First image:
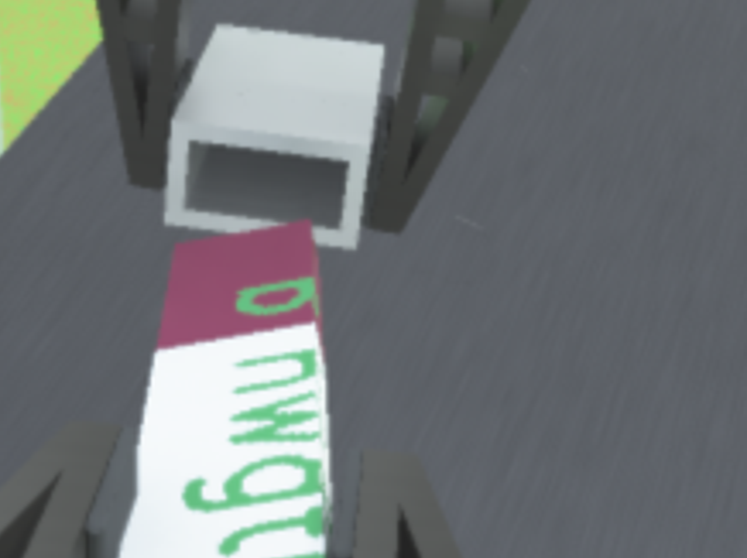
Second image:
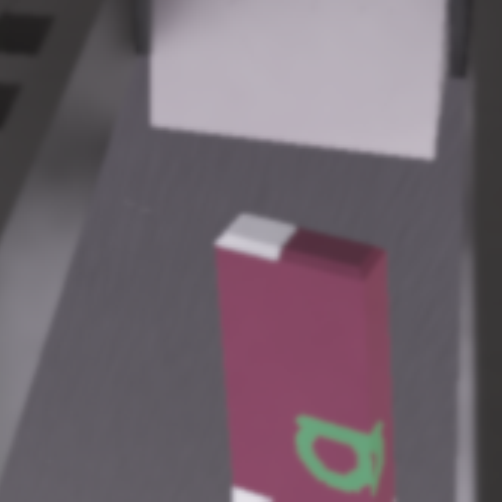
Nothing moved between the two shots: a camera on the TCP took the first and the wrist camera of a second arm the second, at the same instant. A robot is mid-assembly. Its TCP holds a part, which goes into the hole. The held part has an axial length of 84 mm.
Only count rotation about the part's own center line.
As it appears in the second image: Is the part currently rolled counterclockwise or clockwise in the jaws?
clockwise
